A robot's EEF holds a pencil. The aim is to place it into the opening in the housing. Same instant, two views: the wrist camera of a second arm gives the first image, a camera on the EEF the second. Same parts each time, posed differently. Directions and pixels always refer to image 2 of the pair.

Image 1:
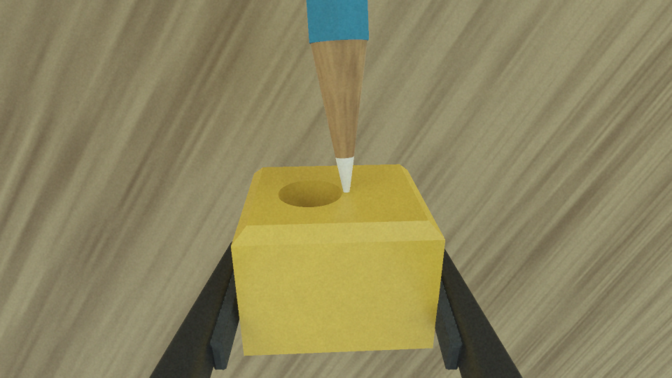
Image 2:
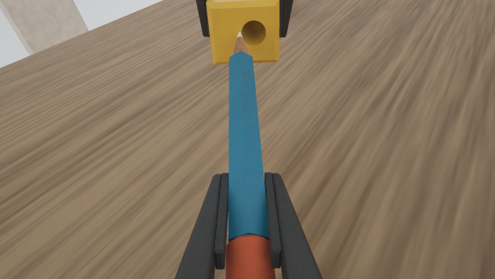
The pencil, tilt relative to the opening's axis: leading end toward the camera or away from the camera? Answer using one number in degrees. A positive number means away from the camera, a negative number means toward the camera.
-9.6
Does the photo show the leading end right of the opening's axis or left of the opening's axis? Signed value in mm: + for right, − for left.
-6.4
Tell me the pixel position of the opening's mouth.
(253, 33)
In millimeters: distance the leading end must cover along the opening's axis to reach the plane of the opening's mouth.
0.2 mm

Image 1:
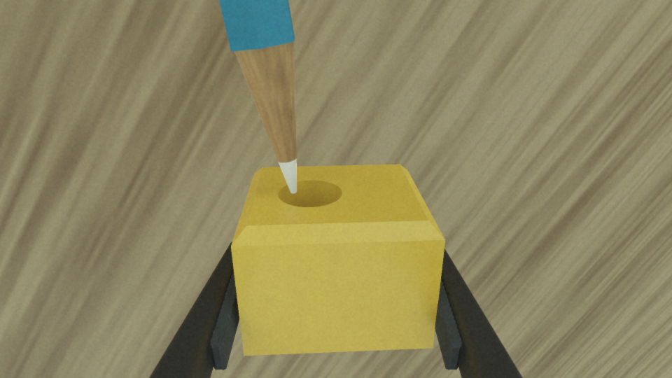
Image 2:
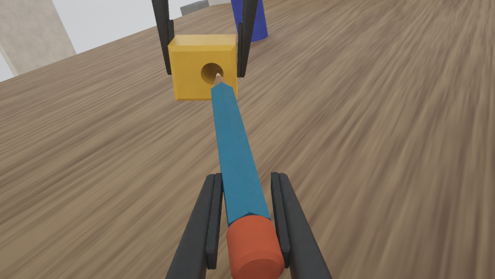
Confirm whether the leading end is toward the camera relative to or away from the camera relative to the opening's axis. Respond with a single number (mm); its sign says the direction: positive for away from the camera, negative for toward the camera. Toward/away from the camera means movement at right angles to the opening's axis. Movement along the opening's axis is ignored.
-0.8
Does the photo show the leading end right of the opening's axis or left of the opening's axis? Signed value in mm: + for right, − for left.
2.8
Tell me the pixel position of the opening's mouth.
(212, 74)
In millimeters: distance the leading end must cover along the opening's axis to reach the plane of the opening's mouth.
0.2 mm
